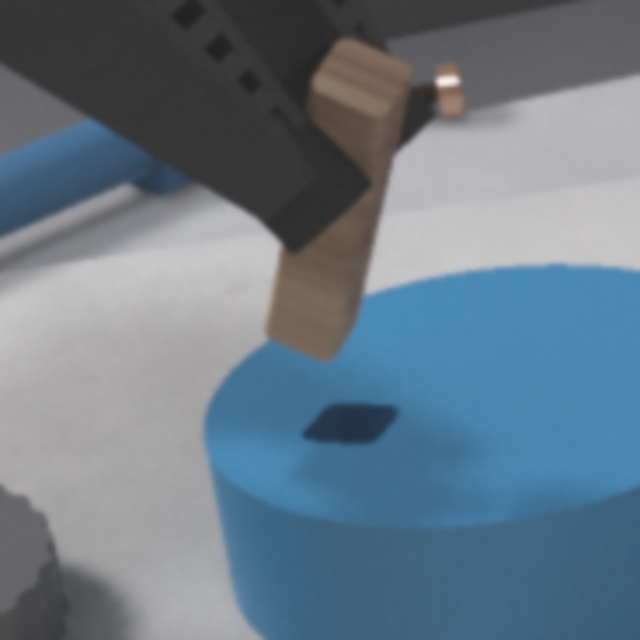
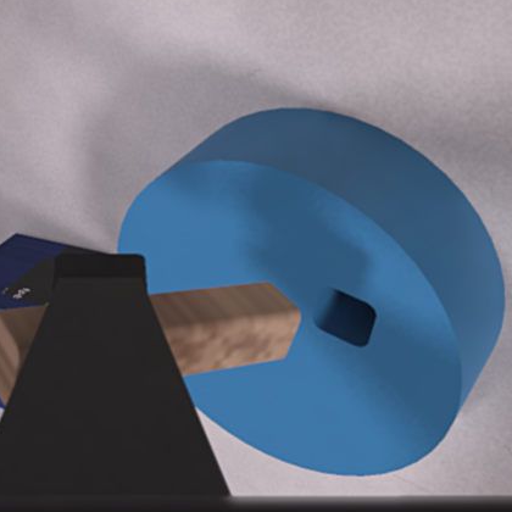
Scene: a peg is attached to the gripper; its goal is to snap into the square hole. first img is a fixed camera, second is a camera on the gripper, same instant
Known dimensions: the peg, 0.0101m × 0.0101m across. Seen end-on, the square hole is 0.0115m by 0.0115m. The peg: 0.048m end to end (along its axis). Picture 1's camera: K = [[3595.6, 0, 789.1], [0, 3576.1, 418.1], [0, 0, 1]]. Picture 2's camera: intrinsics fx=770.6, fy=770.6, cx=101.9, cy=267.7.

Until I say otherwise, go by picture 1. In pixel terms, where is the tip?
[311, 325]

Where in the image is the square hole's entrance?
[351, 423]

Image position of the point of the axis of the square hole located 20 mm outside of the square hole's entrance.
[328, 291]

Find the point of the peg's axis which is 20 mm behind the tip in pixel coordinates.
[331, 226]

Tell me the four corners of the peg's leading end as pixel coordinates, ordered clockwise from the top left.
[291, 284], [362, 314], [330, 367], [259, 336]

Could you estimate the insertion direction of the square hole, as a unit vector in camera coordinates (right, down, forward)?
[0.09, 0.88, 0.46]

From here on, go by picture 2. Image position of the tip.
[274, 319]

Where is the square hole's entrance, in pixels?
[343, 317]

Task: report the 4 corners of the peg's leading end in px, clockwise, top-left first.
[265, 277], [305, 312], [284, 363], [247, 326]

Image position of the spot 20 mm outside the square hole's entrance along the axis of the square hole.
[293, 381]

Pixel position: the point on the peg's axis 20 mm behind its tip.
[173, 334]

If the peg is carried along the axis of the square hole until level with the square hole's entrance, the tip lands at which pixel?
[335, 249]

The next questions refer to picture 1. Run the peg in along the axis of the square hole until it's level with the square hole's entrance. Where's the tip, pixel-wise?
[337, 476]

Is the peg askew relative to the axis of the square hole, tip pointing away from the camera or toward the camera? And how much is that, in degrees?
28 degrees away

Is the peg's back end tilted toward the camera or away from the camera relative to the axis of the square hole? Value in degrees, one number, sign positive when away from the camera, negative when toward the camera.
-28

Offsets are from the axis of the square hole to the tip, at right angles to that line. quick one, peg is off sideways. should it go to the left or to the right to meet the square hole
to the right

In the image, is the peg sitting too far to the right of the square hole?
No

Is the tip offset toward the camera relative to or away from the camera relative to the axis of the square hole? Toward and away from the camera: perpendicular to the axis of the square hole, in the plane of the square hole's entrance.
Toward

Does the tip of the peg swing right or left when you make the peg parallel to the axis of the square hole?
Right

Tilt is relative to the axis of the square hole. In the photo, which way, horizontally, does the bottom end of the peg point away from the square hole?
Left

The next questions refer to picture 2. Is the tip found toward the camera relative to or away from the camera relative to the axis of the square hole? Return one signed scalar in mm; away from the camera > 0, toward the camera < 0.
-12.2

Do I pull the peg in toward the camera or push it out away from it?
Push it out away from the camera, 12.2 mm.
